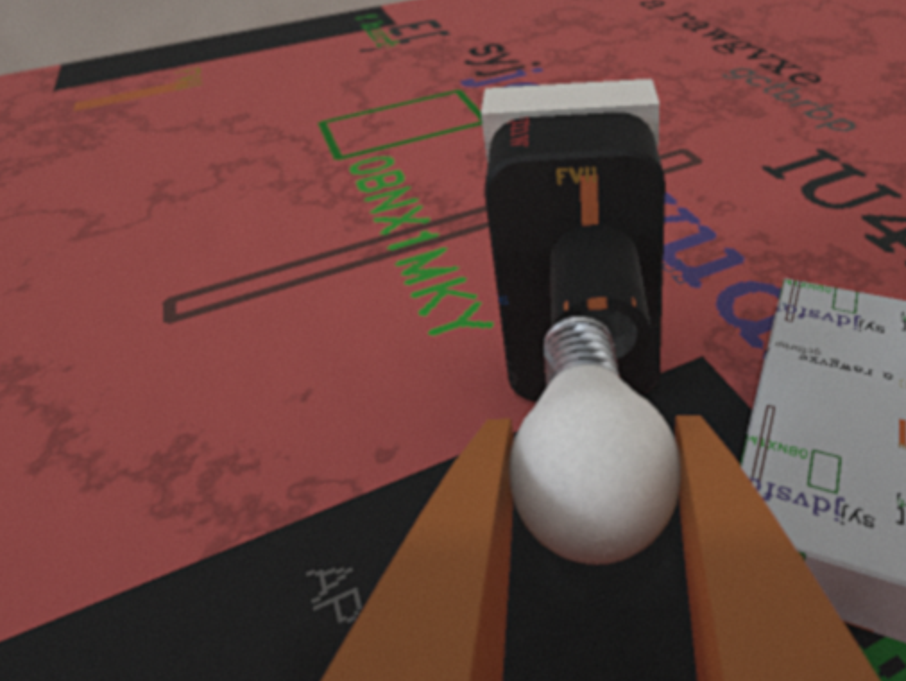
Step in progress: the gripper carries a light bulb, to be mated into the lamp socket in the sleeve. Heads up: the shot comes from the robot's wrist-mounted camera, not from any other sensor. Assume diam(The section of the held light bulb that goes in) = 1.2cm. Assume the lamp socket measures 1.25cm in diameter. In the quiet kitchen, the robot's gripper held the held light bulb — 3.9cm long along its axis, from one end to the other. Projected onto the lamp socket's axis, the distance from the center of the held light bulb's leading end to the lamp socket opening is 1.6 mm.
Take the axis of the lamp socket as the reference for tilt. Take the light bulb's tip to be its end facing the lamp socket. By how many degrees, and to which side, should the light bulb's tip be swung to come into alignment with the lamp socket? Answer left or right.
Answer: 3 degrees, right

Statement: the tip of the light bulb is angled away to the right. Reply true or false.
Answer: false

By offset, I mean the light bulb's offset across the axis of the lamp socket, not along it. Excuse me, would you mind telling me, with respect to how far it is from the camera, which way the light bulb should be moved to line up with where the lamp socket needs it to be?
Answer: Farther from the camera

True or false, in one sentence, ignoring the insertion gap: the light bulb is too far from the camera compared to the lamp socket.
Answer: False, it is not too far from the camera.

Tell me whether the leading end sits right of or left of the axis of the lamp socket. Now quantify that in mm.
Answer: 4 mm left

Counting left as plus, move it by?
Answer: -4 mm
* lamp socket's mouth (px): [601, 336]
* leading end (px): [577, 341]
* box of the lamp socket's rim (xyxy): [565, 308, 636, 361]
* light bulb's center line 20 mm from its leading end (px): [589, 433]
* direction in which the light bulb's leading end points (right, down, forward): [-0.07, -0.54, 0.84]
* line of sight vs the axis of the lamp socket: 43 degrees
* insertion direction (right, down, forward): [-0.02, -0.54, 0.84]
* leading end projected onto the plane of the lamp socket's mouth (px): [577, 334]
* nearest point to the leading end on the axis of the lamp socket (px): [601, 342]
